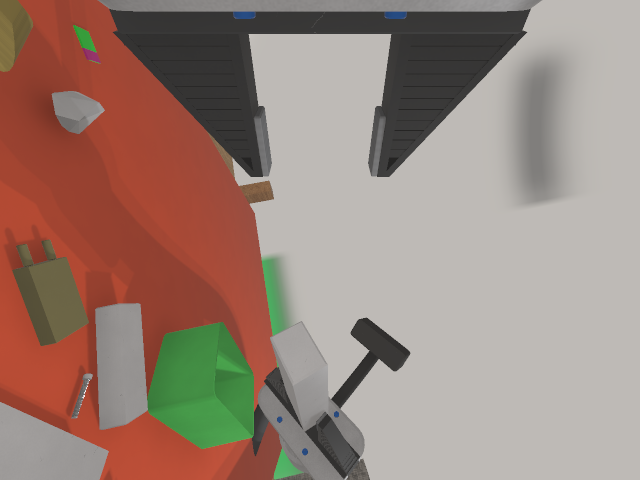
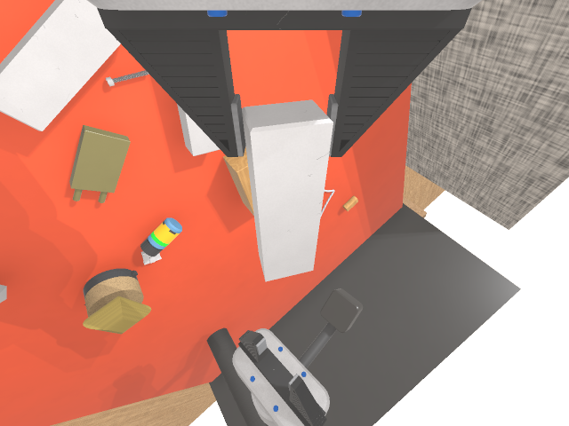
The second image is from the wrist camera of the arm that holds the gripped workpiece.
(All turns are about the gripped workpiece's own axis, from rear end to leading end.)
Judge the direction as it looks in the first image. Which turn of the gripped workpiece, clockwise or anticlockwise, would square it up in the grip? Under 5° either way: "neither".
anticlockwise
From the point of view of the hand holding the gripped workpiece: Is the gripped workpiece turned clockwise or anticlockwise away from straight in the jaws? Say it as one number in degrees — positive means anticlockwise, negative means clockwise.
15
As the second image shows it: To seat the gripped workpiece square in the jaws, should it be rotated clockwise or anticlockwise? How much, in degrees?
clockwise, 15°
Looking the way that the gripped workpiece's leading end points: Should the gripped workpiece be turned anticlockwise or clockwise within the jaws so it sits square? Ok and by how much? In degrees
clockwise, 15°
